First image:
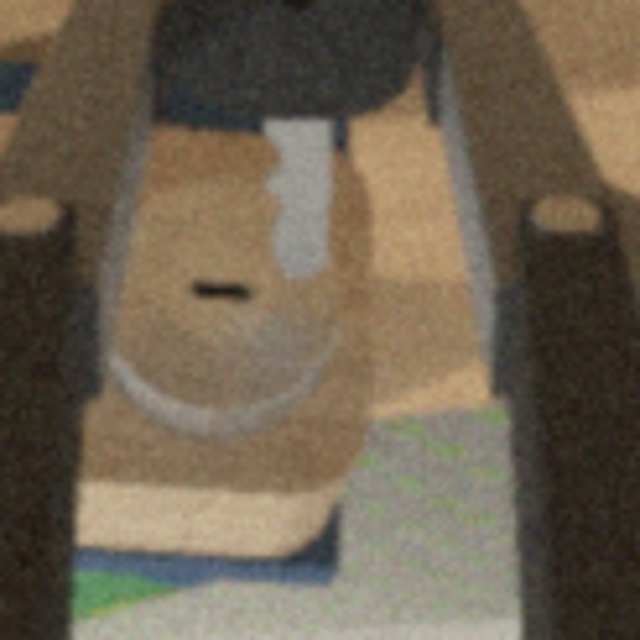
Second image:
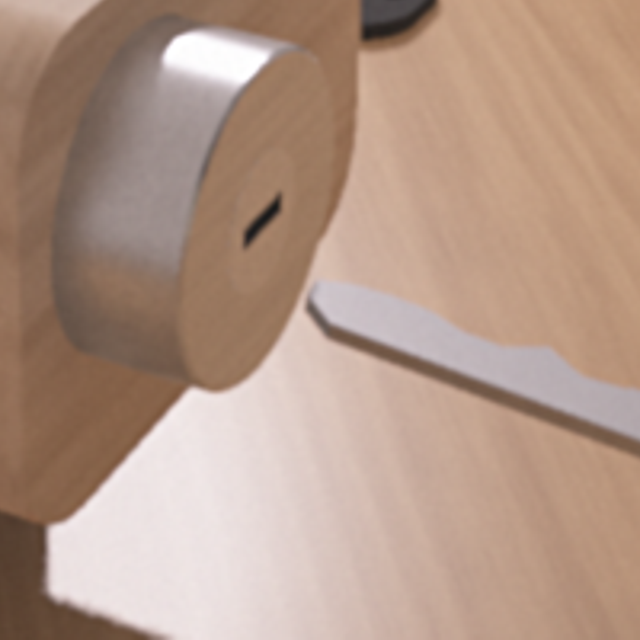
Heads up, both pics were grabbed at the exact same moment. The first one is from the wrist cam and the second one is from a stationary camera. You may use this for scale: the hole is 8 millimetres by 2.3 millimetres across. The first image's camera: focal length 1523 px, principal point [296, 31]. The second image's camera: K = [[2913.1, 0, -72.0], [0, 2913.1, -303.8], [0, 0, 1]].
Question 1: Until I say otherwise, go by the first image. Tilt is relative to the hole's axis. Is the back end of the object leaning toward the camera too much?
No

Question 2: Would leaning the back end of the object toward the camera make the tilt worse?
No
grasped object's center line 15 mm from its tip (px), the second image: [477, 357]

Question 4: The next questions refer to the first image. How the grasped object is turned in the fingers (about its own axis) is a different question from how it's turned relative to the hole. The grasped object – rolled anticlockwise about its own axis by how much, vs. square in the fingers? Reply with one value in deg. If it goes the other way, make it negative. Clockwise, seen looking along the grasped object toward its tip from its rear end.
-1
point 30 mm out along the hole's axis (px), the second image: [583, 311]
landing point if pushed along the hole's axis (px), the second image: [217, 267]
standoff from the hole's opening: 8.8 mm
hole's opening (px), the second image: [262, 220]
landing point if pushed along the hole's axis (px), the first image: [289, 297]
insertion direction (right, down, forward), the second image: [-0.85, -0.17, 0.50]
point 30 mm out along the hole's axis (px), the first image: [236, 195]

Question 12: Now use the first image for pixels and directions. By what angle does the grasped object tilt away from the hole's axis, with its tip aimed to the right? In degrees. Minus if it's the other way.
7

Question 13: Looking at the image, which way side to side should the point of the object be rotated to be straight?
Left
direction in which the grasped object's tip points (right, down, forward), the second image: [-0.89, -0.28, 0.35]
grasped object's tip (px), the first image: [296, 271]
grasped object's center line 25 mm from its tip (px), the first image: [296, 154]
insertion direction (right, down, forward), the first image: [-0.10, 0.50, 0.86]
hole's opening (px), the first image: [220, 291]
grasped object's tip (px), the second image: [310, 294]

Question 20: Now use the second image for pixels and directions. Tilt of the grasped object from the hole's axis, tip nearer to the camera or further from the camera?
nearer

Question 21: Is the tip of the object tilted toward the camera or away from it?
toward

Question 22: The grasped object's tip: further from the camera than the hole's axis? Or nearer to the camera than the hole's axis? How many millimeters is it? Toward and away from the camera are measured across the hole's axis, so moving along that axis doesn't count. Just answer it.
7.4 mm nearer

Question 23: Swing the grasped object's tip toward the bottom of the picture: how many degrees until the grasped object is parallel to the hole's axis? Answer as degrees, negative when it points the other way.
4

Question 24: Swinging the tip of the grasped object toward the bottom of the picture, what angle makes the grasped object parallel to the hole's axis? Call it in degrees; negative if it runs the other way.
4
